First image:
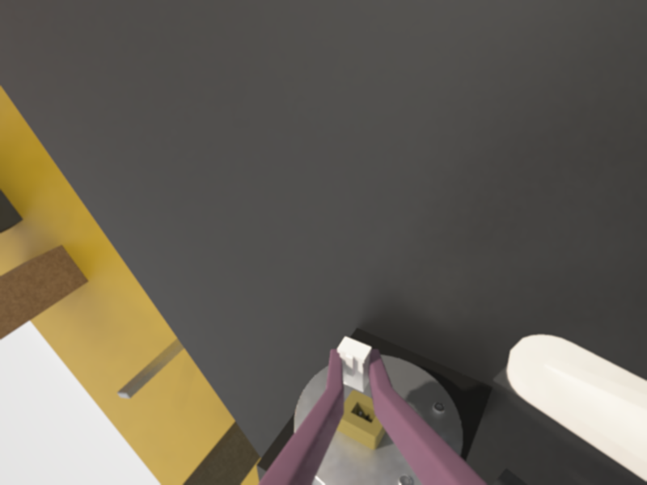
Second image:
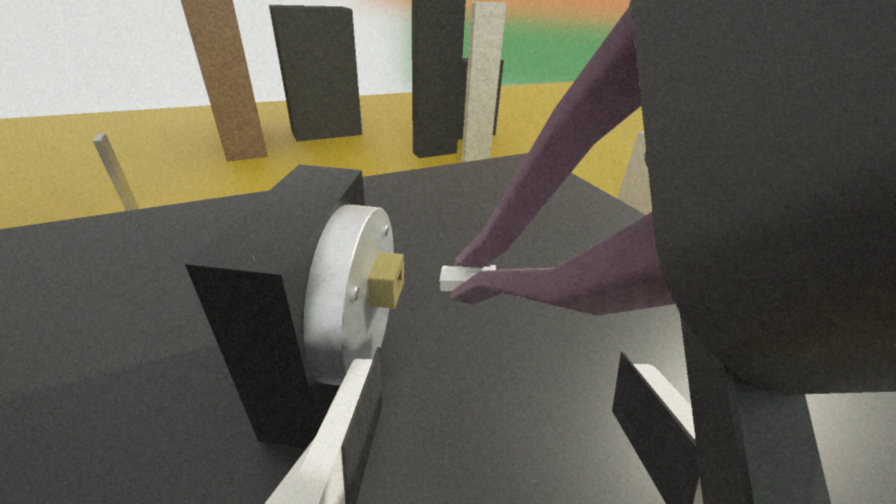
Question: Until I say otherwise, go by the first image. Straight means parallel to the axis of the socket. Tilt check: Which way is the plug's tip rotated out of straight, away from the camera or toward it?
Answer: The tip is rotated 4.4° away from the camera.

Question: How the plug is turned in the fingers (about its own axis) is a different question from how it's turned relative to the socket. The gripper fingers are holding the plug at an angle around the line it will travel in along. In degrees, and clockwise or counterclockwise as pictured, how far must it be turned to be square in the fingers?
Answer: 29.4 degrees, counterclockwise

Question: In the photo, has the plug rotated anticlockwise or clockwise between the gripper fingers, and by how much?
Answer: It has rotated 29.4° clockwise between the fingers.

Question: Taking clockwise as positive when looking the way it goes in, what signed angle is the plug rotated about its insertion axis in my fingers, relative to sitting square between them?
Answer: 29.4°

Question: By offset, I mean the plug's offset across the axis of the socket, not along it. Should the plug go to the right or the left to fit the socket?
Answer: It should go to the right.

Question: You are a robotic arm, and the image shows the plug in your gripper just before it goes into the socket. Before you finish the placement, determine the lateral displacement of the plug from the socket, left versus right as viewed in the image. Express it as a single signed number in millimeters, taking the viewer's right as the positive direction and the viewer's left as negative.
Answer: -4.2 mm

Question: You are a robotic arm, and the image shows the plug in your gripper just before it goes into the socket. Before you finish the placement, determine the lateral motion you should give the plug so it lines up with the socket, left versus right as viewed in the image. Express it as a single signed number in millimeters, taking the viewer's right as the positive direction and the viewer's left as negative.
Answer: +4.2 mm

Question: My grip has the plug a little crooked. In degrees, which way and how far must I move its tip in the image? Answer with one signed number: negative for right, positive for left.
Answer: 3.1°

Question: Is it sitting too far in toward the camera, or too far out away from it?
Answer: Too far out away from it

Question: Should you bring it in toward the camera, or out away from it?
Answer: In toward the camera
